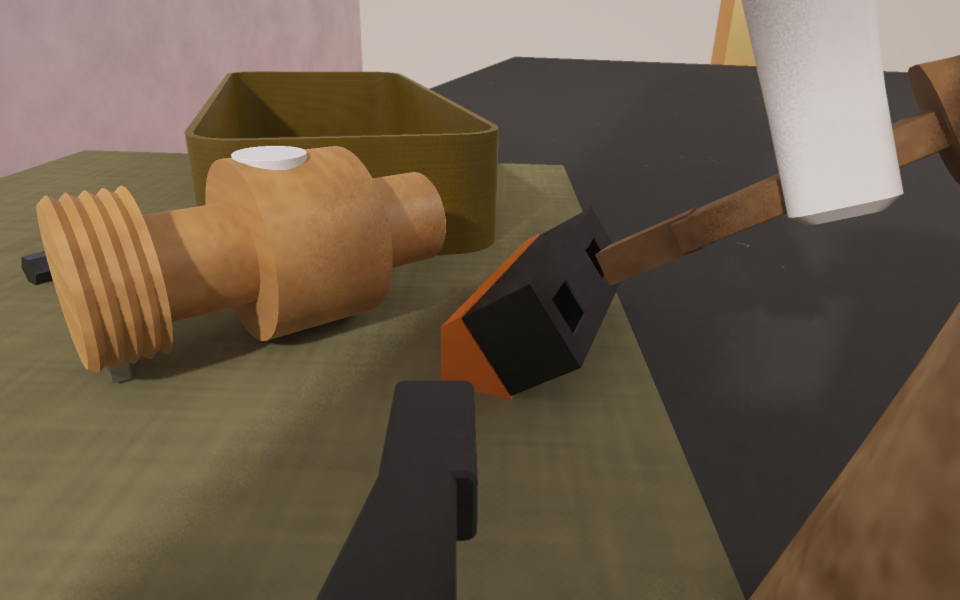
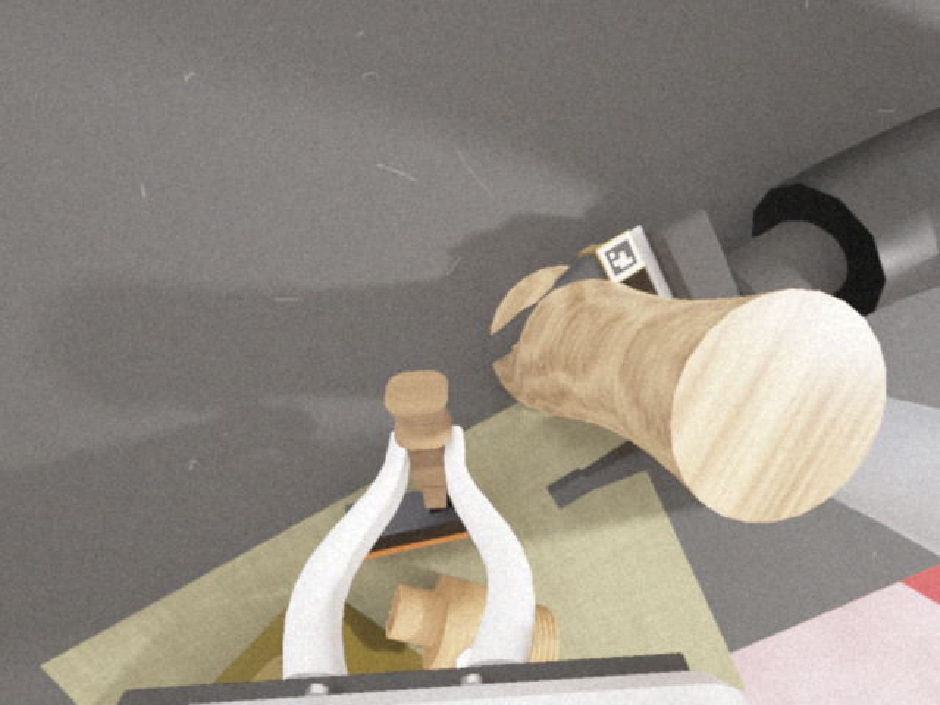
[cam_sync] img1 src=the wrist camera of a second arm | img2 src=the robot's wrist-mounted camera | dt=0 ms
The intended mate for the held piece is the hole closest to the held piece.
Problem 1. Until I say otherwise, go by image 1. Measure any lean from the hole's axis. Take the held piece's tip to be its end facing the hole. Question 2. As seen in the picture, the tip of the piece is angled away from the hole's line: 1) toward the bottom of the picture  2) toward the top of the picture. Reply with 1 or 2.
2

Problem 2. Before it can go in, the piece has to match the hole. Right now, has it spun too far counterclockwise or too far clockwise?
clockwise
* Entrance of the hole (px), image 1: (570, 306)
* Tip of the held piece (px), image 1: (608, 265)
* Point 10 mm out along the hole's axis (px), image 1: (610, 287)
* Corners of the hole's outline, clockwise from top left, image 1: (566, 280), (585, 312), (573, 333), (553, 300)
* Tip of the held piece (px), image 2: (436, 501)
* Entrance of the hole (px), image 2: (440, 503)
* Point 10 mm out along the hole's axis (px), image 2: (438, 494)
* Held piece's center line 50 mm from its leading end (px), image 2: (425, 440)
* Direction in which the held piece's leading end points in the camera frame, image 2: [0.03, 0.73, 0.68]
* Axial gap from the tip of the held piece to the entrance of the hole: 11.5 mm
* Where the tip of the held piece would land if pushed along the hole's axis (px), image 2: (438, 511)
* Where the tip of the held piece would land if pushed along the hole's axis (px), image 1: (561, 288)

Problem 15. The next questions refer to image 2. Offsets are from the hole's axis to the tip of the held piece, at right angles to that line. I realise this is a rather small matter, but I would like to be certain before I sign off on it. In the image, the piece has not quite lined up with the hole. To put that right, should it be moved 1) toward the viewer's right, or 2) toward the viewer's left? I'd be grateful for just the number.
1

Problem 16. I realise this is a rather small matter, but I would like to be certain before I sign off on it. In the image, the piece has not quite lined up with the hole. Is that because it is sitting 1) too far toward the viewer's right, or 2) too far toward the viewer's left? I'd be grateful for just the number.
2

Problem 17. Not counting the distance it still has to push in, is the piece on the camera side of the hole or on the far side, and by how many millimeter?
On the camera side, 4.1 mm.

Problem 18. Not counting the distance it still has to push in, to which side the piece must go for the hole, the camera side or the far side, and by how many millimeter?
To the far side, 4.1 mm.
